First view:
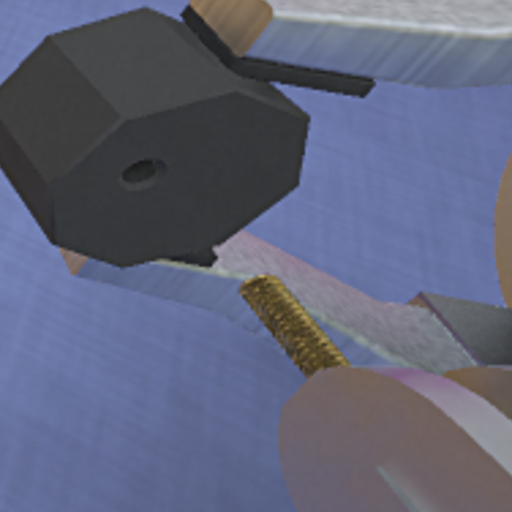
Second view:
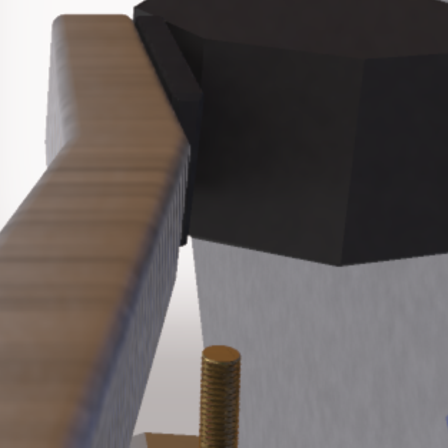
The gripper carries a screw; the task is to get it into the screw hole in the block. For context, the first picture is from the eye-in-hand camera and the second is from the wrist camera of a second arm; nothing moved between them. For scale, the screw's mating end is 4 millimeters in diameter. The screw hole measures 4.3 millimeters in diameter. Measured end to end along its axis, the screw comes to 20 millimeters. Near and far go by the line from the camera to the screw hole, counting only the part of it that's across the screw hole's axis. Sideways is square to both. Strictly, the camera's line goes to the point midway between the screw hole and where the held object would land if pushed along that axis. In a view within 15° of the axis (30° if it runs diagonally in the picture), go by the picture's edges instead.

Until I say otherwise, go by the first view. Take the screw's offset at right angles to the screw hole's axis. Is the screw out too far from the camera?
No
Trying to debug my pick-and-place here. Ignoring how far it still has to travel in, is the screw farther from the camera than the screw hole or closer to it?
Closer
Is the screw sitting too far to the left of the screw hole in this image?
No
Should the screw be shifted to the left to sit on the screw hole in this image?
Yes
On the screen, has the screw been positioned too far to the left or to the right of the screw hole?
It has been positioned too far to the right.
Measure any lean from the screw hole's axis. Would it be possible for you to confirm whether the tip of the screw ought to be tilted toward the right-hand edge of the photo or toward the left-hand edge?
It ought to be tilted toward the left-hand edge.
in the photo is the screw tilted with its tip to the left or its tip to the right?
right
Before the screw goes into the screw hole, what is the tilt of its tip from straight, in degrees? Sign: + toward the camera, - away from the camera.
+2°
